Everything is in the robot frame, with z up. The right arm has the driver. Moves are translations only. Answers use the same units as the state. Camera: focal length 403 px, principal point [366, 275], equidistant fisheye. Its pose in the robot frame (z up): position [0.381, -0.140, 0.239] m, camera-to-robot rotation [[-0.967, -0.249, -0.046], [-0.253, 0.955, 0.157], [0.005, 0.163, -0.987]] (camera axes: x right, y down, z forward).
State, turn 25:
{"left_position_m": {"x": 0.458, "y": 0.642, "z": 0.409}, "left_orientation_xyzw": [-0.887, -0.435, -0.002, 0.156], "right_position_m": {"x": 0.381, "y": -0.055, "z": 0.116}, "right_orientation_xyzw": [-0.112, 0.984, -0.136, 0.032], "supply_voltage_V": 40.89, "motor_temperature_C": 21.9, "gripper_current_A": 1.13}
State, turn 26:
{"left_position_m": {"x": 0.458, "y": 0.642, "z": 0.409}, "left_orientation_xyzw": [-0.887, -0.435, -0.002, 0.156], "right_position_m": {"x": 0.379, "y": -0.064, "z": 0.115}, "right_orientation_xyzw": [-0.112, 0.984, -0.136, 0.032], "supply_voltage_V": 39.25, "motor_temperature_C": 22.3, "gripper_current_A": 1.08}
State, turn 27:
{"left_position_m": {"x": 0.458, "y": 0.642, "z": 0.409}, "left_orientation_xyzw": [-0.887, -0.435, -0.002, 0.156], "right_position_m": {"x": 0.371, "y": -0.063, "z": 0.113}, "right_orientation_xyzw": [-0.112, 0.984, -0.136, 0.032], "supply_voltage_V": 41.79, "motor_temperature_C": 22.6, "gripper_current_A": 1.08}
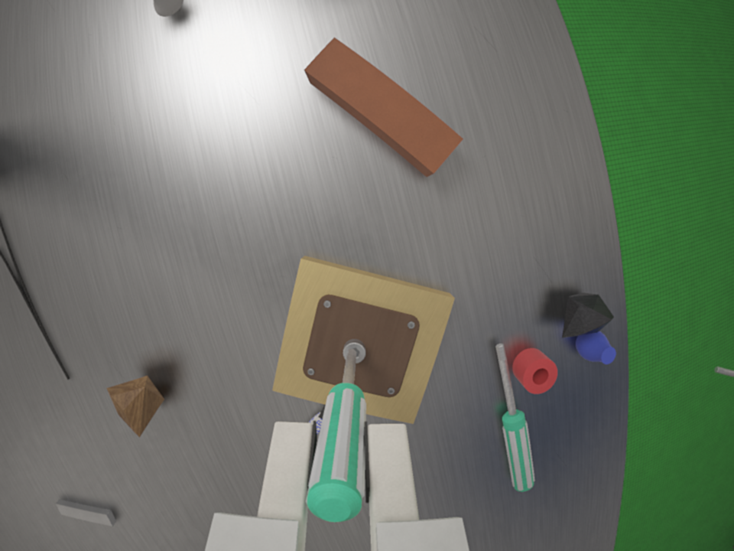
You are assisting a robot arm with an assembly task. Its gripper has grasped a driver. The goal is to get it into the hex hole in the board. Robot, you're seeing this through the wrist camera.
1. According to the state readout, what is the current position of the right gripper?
{"x": 0.371, "y": -0.063, "z": 0.113}
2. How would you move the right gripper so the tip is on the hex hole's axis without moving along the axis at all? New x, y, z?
{"x": 0.369, "y": -0.061, "z": 0.113}
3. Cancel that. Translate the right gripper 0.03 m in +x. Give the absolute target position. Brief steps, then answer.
Now at {"x": 0.371, "y": -0.063, "z": 0.113}
Move by {"x": 0.030, "y": 0.000, "z": 0.000}
x: 0.371 + 0.030 = 0.401
y: -0.063 + 0.000 = -0.063
z: 0.113 + 0.000 = 0.113
Final answer: {"x": 0.401, "y": -0.063, "z": 0.113}
